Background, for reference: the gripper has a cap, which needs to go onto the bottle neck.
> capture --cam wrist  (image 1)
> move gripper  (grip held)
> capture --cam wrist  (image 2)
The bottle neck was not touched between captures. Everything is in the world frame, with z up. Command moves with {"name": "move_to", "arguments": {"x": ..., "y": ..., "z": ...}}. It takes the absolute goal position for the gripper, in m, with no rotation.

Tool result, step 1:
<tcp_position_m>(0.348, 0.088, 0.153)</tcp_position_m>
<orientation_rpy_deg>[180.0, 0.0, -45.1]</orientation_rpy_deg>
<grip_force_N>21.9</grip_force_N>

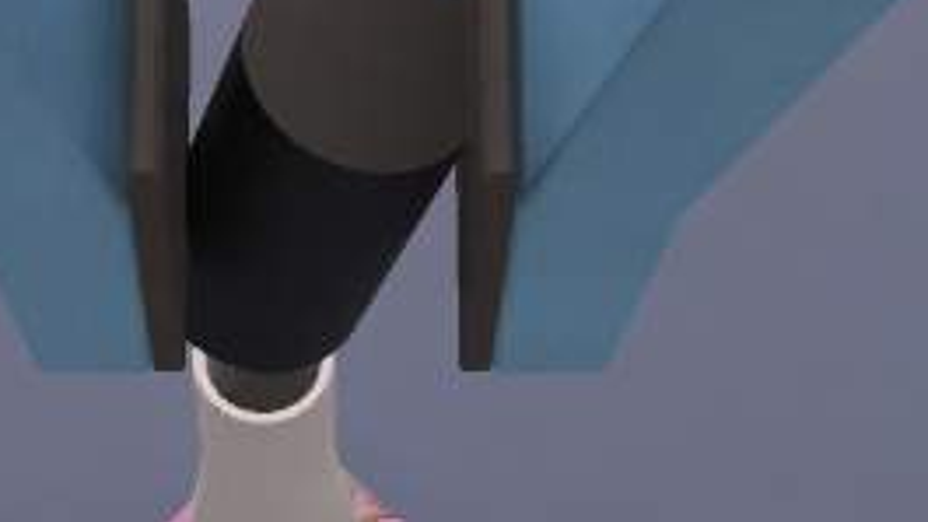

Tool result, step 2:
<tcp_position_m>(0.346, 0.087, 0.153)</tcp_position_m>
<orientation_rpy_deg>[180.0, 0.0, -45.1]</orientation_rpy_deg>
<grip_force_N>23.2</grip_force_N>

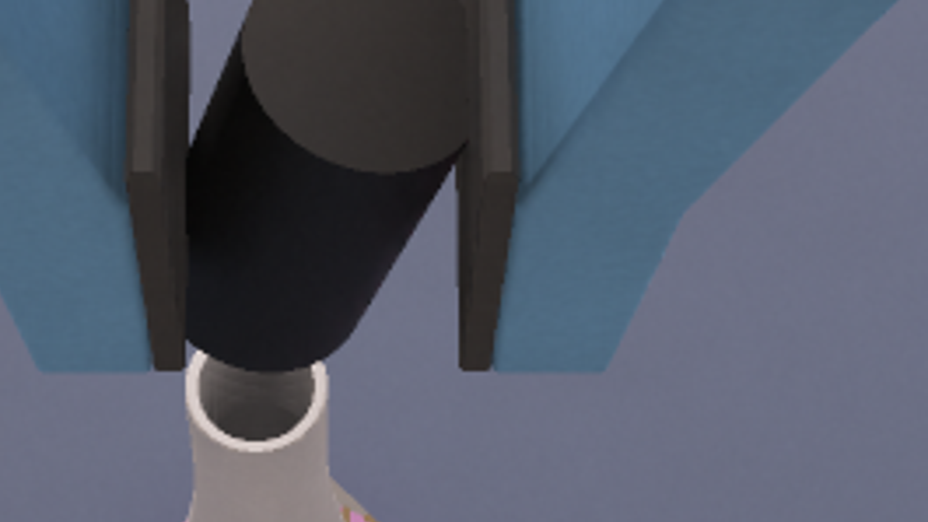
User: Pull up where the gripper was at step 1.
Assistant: (0.348, 0.088, 0.153)

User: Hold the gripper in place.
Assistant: {"name": "move_to", "arguments": {"x": 0.346, "y": 0.087, "z": 0.153}}
